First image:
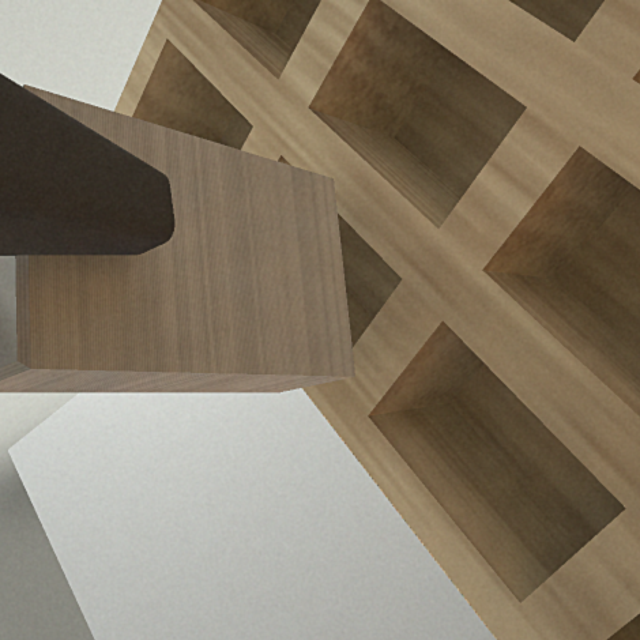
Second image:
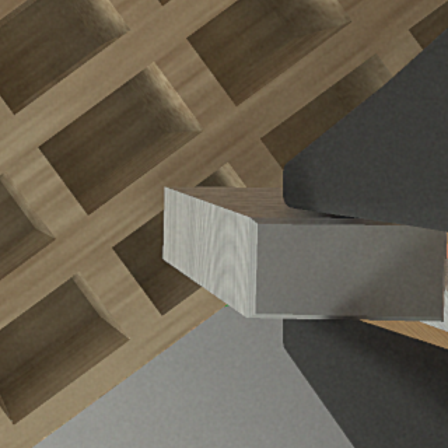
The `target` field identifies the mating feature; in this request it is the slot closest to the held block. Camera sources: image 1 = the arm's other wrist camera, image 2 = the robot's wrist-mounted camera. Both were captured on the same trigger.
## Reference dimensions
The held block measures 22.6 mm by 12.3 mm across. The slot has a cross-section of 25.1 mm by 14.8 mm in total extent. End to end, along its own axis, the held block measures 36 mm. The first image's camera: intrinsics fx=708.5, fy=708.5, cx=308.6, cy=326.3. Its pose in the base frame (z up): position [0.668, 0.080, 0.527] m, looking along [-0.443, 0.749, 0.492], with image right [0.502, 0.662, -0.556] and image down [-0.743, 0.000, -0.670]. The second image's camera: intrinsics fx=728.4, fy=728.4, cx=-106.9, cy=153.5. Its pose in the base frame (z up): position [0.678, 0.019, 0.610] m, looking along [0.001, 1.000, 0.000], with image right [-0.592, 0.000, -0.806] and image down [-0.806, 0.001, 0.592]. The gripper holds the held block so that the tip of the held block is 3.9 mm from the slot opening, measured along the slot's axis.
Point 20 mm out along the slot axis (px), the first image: [177, 247]

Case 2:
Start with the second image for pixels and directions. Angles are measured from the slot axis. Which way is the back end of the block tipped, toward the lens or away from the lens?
Toward the lens

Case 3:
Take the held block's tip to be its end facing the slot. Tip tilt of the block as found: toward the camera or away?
As found, the tip is tilted 3.6° away from the camera.
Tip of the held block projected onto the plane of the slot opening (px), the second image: [221, 220]

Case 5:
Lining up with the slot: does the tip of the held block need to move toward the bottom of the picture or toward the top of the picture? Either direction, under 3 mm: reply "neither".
Down

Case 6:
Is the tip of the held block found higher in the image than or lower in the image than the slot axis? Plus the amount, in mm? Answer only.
4.1 mm higher
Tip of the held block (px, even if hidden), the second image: [231, 223]

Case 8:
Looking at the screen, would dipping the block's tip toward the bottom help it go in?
Yes

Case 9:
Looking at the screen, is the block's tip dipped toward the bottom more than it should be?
No
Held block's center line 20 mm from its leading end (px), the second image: [285, 244]

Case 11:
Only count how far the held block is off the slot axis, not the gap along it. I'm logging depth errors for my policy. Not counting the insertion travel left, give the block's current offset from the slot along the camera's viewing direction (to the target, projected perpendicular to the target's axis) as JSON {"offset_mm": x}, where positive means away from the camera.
{"offset_mm": 3.7}

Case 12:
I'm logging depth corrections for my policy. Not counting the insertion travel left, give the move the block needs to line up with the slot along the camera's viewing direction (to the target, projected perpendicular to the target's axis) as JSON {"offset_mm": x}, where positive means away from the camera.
{"offset_mm": -3.7}

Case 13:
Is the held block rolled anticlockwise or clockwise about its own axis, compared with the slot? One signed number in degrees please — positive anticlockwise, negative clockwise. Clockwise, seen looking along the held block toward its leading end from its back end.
-36.3

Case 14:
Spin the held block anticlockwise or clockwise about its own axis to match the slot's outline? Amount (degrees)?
36.3° anticlockwise
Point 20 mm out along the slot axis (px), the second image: [251, 255]
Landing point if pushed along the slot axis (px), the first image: [331, 290]
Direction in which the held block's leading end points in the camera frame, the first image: [0.72, 0.07, 0.70]
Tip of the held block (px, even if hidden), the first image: [310, 288]
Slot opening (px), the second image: [195, 239]
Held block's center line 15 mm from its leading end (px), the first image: [204, 273]
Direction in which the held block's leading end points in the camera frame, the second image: [0.08, -0.06, 1.00]
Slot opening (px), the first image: [306, 260]

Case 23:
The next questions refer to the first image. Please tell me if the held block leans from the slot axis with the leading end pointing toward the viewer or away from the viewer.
Toward

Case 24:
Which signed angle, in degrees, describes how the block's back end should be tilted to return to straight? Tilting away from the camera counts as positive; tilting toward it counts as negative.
-4.7°
